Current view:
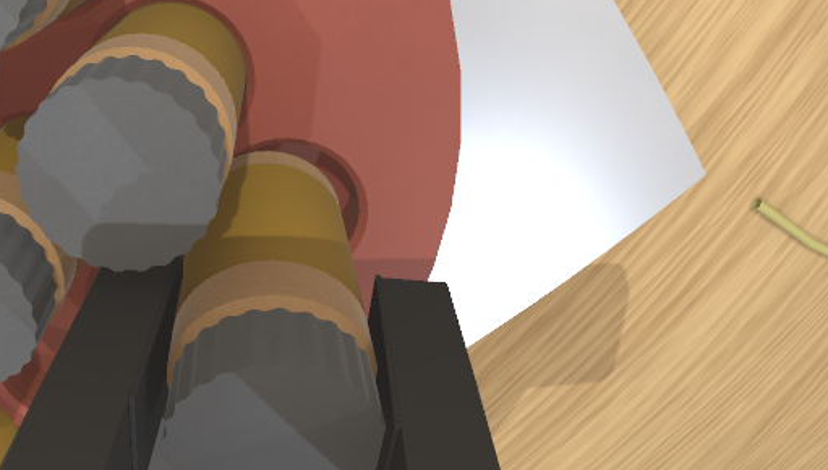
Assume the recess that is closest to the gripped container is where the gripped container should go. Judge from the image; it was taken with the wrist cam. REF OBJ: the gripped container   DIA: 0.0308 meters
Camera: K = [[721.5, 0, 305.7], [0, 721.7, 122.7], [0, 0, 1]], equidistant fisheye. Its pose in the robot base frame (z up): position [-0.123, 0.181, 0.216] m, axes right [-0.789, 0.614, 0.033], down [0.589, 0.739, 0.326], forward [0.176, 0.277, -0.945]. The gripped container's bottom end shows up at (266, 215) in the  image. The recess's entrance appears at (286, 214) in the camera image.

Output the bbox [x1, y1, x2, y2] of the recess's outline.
[213, 145, 360, 277]
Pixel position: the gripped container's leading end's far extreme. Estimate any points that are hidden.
(266, 269)
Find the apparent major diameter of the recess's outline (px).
147 px
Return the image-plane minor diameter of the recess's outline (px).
131 px
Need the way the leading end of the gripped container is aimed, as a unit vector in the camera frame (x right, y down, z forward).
[-0.06, -0.33, 0.94]
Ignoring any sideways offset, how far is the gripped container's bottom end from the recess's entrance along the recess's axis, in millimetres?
2.6 mm
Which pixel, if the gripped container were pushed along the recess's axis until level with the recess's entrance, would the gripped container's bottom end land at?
(267, 209)
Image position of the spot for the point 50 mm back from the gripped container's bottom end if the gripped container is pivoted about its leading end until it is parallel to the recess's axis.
(261, 361)
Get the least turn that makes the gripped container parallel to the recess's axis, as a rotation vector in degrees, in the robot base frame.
[1, 1, 0]
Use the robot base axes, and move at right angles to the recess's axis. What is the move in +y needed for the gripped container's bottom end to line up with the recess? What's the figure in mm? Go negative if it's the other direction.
3.6
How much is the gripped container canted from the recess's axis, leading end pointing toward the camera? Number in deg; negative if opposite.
0
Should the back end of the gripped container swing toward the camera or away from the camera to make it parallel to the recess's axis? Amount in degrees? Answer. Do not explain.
0 degrees
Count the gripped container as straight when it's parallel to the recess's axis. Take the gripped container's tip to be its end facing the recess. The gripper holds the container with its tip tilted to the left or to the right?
The tip is tilted to the left.
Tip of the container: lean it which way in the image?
Right
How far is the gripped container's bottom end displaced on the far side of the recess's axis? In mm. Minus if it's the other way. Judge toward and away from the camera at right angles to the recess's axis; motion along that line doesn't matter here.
-1.1
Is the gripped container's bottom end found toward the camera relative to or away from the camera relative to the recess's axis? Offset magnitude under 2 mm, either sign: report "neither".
neither
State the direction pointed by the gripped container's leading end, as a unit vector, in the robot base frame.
[0.02, -0.02, -1.00]
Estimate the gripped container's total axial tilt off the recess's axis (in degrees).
2 degrees
